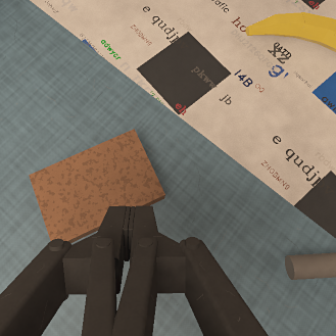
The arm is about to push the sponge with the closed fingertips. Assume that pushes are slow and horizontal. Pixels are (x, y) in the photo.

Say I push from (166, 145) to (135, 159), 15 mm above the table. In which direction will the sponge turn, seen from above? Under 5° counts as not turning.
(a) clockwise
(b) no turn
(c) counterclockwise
b
